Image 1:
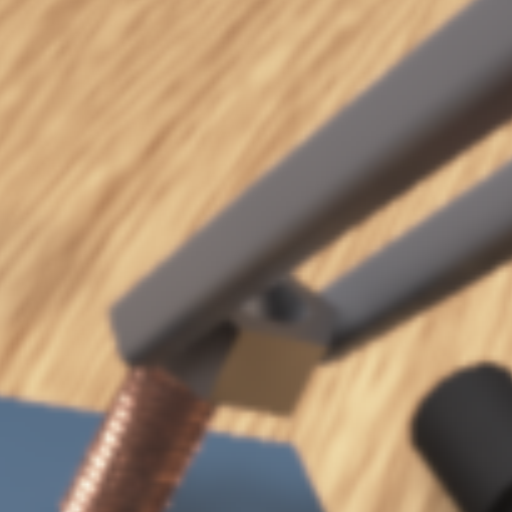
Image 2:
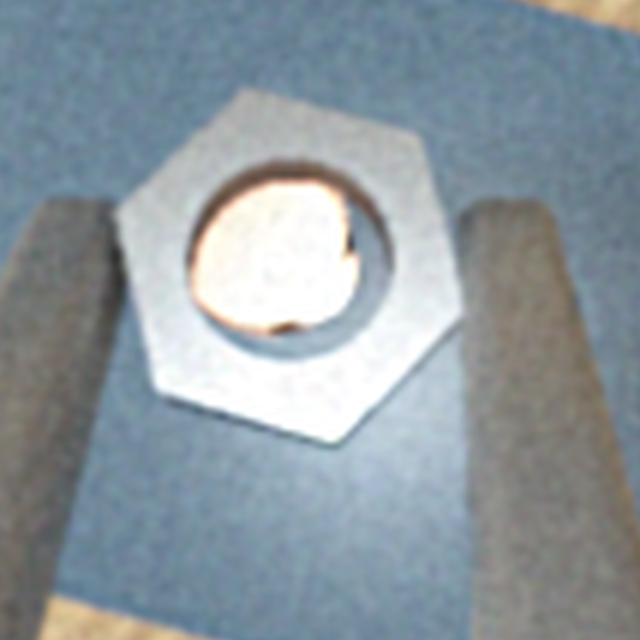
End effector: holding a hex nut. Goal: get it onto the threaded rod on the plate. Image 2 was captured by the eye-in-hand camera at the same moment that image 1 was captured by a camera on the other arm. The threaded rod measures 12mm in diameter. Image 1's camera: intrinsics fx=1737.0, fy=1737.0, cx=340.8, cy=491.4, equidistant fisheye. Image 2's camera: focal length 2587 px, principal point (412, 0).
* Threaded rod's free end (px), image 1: (190, 358)
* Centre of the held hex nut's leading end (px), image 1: (222, 364)
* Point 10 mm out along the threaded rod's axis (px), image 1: (225, 291)
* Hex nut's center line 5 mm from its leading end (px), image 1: (239, 329)
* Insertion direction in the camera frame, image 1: [-0.45, 0.72, 0.53]
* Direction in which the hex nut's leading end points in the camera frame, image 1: [-0.42, 0.78, 0.47]
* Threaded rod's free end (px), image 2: (257, 238)
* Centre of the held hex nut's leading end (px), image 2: (292, 280)
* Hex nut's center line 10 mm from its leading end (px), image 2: (290, 260)
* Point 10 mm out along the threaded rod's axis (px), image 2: (249, 230)
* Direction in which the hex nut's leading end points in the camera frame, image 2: [-0.03, 0.23, 0.97]
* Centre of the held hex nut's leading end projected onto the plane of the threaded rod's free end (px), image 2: (293, 281)
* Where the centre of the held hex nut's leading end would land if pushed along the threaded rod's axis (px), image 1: (217, 373)
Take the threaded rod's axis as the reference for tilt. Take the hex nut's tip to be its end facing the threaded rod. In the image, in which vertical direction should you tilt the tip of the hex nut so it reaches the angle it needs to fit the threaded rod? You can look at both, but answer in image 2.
Up
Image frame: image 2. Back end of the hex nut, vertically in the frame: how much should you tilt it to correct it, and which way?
5°, down
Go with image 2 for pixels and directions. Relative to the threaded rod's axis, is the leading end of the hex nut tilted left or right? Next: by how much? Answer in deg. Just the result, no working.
1° left
